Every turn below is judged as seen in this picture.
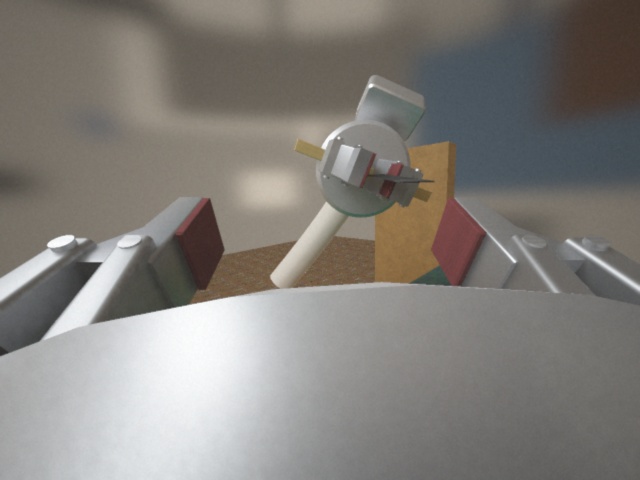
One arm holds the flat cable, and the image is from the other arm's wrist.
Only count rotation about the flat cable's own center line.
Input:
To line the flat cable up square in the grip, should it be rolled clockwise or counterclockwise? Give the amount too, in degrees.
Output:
21° clockwise
